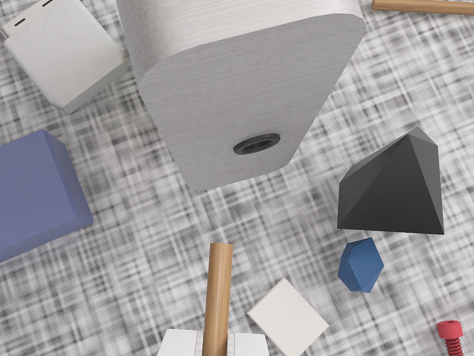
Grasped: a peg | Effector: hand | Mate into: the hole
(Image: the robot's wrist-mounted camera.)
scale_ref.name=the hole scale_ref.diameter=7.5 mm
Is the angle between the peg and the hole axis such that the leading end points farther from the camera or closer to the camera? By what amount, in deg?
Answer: Farther, 5 degrees

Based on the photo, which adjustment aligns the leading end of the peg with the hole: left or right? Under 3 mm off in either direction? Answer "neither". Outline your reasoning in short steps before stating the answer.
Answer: Leading end at [221, 244], hole at [257, 146]
Gap along the axis ≈ 20.9 mm
Pushed straight in, it lands at [200, 166]
Its miss has a component of 60.1 px left
Scale that way ≈ 3.87 px/mm
Offset = 60.1 / 3.87 = 15.5 mm
Answer: Right

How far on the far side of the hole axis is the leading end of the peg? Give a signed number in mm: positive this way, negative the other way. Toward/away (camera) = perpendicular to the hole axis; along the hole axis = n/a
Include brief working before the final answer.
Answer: Leading end at [221, 244], hole at [257, 146]
Gap along the axis ≈ 20.9 mm
Pushed straight in, it lands at [200, 166]
Its miss has a component of 3.7 px farther from the camera
Scale that way ≈ 0.87 px/mm
Offset = 3.7 / 0.87 = 4.3 mm
Answer: 4.3

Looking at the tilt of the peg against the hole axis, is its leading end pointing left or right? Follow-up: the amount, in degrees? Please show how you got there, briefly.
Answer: Leading end at [221, 244]
20 mm back along its center line: [216, 326]
If it were straight, that would be at [242, 323]
The difference has a component of 26.2 px left
At about 4.08 px/mm, that's 26.2 / 4.08 = 6.4 mm
Its back end leans asin(6.4 / 20) = 19° that way, so its leading end points right
Answer: Right, 19 degrees
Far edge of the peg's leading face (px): [222, 245]
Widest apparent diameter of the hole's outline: 29 px
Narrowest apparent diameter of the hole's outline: 7 px
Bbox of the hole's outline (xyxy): [243, 141, 271, 152]
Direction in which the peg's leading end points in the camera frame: [0.06, -0.97, 0.24]
